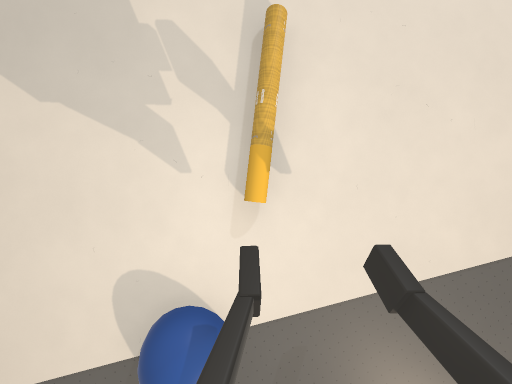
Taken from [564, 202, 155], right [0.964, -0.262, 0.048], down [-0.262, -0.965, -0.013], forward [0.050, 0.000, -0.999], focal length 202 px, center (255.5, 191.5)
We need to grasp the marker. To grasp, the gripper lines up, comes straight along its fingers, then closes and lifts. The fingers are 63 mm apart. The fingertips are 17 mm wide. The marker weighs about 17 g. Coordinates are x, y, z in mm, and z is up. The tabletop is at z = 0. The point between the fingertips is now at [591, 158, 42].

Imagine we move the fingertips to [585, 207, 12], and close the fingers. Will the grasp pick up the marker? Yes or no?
Yes

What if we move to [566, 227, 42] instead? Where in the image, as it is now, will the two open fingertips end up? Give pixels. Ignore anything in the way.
[182, 149] and [294, 150]

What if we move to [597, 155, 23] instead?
[267, 251] and [361, 250]
